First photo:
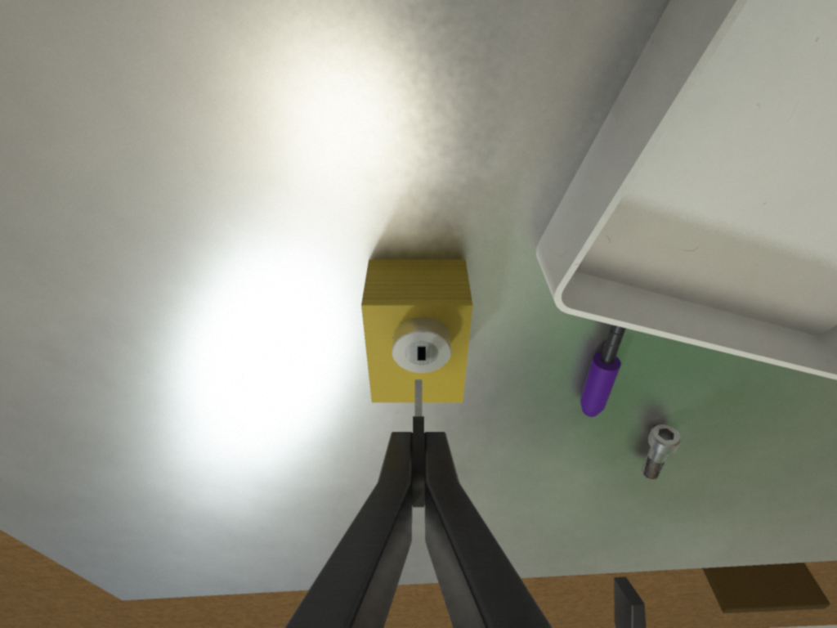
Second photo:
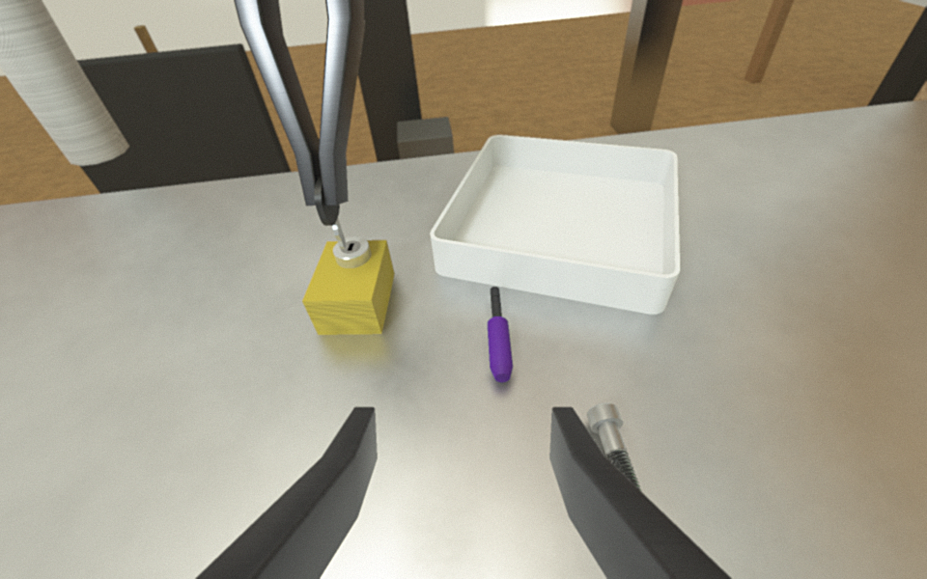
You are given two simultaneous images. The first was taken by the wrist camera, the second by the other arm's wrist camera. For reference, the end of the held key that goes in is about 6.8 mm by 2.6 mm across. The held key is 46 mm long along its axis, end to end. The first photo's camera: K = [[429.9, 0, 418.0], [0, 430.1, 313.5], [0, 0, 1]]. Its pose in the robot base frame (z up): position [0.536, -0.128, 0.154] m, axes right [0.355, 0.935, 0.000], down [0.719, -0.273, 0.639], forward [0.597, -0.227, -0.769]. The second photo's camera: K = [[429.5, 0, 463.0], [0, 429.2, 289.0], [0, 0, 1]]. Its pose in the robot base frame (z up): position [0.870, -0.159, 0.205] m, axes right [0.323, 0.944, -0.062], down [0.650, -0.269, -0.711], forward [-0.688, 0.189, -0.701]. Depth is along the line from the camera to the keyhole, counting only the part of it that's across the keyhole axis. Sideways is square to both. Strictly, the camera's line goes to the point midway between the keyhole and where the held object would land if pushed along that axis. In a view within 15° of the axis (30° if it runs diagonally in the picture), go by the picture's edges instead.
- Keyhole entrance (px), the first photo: [421, 353]
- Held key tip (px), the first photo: [418, 381]
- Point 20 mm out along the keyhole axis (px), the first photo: [421, 394]
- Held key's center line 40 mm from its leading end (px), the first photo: [418, 479]
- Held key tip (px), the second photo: [343, 247]
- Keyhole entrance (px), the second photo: [350, 247]
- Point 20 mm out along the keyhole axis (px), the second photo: [342, 221]
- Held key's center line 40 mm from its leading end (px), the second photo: [324, 190]
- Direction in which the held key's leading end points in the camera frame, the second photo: [0.06, 0.71, 0.70]
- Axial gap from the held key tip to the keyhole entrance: 6.3 mm
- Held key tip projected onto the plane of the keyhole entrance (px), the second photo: [345, 255]
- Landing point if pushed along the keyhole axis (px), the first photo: [418, 368]
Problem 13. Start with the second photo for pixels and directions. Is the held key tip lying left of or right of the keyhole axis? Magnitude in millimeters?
Left, 4.4 mm
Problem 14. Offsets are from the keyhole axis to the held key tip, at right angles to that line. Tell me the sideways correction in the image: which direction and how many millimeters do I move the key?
Right, 4.4 mm
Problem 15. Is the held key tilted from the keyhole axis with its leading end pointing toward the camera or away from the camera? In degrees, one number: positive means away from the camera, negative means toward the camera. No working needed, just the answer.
0
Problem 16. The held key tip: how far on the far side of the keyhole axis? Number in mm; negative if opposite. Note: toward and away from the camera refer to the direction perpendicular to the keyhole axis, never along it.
-7.2
